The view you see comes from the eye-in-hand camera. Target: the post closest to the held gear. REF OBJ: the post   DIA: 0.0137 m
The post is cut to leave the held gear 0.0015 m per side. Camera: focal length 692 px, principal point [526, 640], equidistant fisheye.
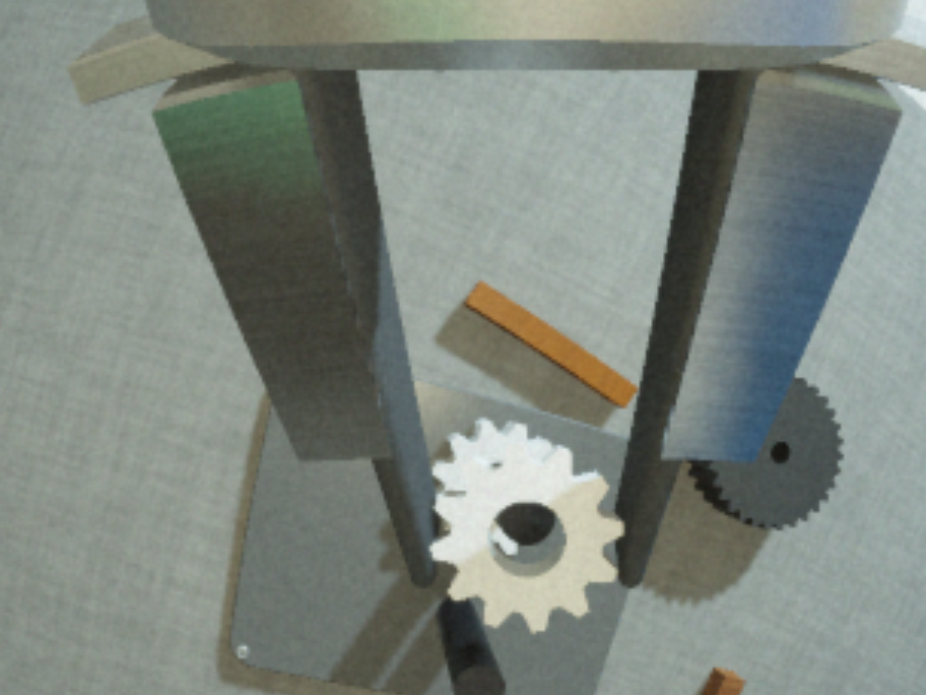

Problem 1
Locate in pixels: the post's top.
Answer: [528, 518]
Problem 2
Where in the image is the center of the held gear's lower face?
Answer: [526, 528]
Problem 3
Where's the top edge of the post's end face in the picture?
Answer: [528, 490]
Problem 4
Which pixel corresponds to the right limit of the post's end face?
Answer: [555, 517]
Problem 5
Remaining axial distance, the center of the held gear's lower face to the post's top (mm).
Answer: Unclear at this size: roughly 0 to 13 mm. A closer look would help.
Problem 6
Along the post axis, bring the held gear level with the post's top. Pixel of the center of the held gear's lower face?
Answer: [522, 523]
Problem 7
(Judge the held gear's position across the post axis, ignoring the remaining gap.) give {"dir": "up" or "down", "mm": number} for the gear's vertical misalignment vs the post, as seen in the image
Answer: {"dir": "down", "mm": 1}
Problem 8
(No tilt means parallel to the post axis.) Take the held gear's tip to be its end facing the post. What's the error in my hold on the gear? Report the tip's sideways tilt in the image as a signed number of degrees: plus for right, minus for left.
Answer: 11°
